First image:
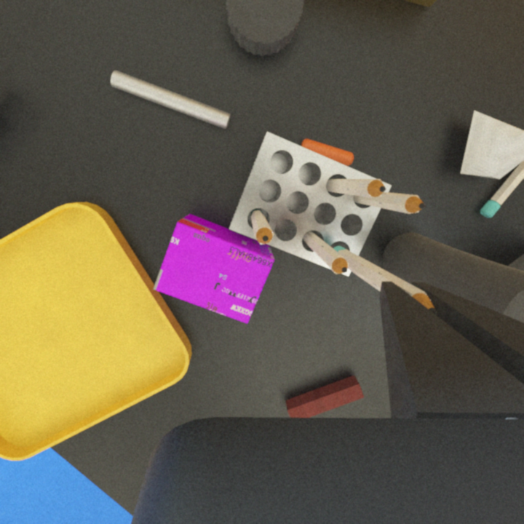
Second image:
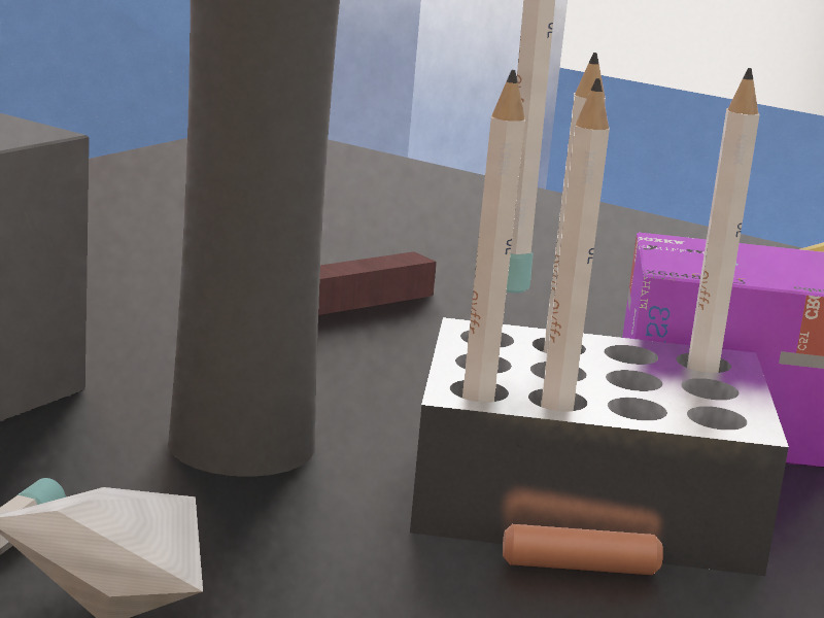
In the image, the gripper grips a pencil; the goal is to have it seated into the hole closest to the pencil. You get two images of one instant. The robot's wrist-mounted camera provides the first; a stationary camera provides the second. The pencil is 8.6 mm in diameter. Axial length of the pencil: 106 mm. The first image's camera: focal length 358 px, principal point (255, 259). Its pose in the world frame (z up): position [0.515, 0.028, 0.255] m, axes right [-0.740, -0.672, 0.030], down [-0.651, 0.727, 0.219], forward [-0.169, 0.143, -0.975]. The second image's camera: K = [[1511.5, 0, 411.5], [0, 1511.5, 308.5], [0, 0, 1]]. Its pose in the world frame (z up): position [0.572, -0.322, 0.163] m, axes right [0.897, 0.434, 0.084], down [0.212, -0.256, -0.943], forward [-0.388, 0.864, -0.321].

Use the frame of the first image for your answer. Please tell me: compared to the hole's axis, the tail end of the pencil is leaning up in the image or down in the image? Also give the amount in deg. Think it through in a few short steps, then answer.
Leading end at (337, 252)
50 mm back along its center line: (368, 272)
If it were straight, that would be at (365, 274)
The difference has a component of 2.6 px up in the image
At about 2.11 px/mm, that's 2.6 / 2.11 = 1.2 mm
Its tail end leans asin(1.2 / 50) = 1° that way, so its leading end points down in the image
Answer: Up, 1 degree

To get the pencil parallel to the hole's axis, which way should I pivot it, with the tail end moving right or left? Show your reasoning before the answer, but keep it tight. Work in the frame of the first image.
Leading end at (337, 252)
50 mm back along its center line: (368, 272)
If it were straight, that would be at (365, 274)
The difference has a component of 3.0 px right
At about 2.15 px/mm, that's 3.0 / 2.15 = 1.4 mm
Its tail end leans asin(1.4 / 50) = 2° that way, so its leading end points left
Answer: Left

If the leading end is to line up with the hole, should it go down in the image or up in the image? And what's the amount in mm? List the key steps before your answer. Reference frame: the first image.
Leading end at (337, 252), hole at (339, 251)
Gap along the axis ≈ 14.2 mm
Pushed straight in, it lands at (332, 248)
Its miss has a component of 3.4 px up in the image
Scale that way ≈ 1.54 px/mm
Offset = 3.4 / 1.54 = 2.2 mm
Answer: Down, 2.2 mm
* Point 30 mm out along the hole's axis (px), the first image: (353, 262)
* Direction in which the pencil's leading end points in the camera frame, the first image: [-0.06, -0.20, 0.98]
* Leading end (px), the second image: (512, 288)
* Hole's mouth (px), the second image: (487, 338)
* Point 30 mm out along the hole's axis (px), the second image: (499, 226)
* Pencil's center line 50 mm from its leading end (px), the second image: (530, 95)
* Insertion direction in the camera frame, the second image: [-0.08, 0.94, 0.32]
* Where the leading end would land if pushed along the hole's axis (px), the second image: (506, 341)
